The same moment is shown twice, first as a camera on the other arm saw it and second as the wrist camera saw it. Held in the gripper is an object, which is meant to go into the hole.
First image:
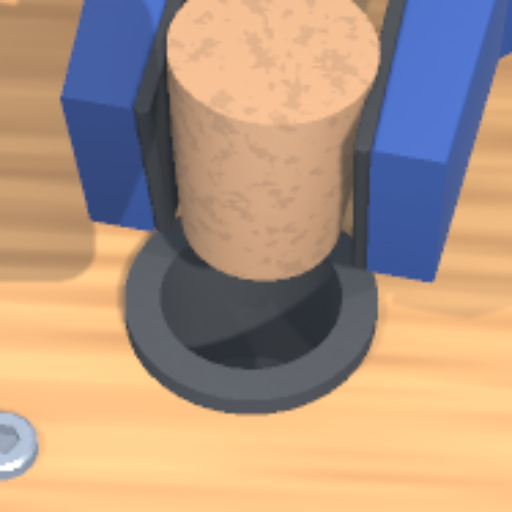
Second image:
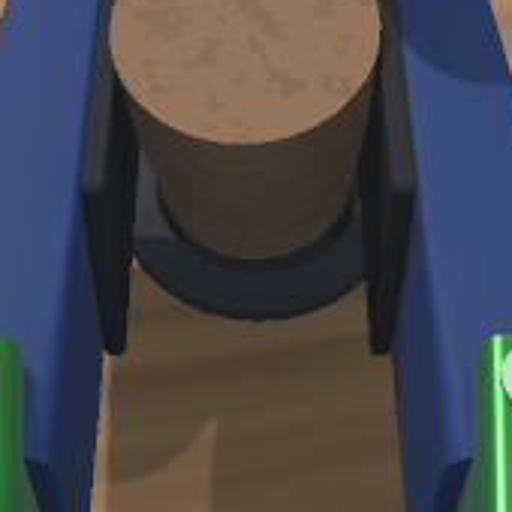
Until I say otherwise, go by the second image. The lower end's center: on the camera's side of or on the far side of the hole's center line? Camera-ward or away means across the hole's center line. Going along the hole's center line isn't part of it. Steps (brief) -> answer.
The second image: lower end at [256, 174], hole at [258, 181]
The first image: lower end at [261, 217], hole at [251, 294]
Let g be the gap along the axis, d the offset away from the second image's camera, and s the offset to the right in the second image
s ≈ -0.2 mm
In the second image it looks 0.6 mm out along the axis: 0.44 g + 0.9 d = 0.6
In the first image it looks 7.3 mm out along the axis: 0.61 g - 0.77 d + 0.19 s = 7.3
Solving: g = 8.0 mm, d = -3.2 mm
So: camera's side
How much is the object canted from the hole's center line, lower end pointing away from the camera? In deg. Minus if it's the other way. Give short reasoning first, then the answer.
Lower end at [256, 174]
20 mm back along its center line: [246, 46]
If it were straight, that would be at [257, 46]
The difference has a component of 0.1 px towards the camera
At about 12.21 px/mm, that's 0.1 / 12.21 = 0.0 mm
Its top leans asin(0.0 / 20) = 0° that way
So: 0
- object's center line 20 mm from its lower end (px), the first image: [271, 68]
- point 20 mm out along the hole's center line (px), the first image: [251, 155]
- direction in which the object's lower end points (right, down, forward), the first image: [-0.06, 0.63, 0.77]
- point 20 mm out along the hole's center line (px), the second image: [260, 65]
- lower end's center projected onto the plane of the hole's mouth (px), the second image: [255, 214]
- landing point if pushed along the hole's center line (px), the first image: [261, 269]
